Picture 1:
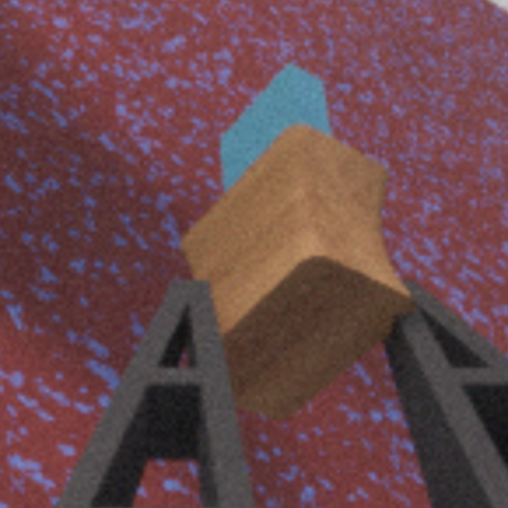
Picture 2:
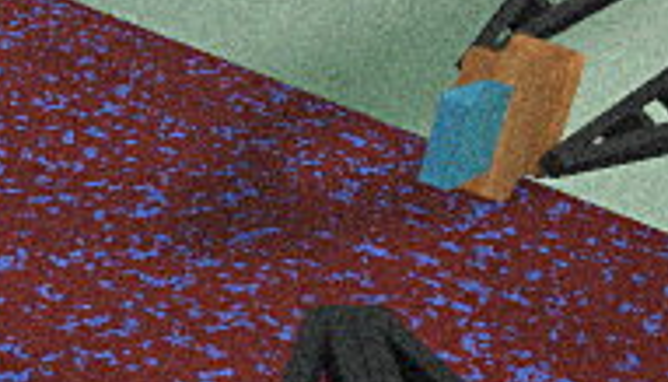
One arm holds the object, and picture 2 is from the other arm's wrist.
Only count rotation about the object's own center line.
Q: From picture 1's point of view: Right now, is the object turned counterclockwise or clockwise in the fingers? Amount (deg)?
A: Clockwise, 32 deg
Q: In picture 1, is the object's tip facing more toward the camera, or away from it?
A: Away
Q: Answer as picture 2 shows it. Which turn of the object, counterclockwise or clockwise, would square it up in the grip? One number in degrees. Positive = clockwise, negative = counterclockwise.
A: 32
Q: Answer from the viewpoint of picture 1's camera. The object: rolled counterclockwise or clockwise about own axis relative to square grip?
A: Clockwise
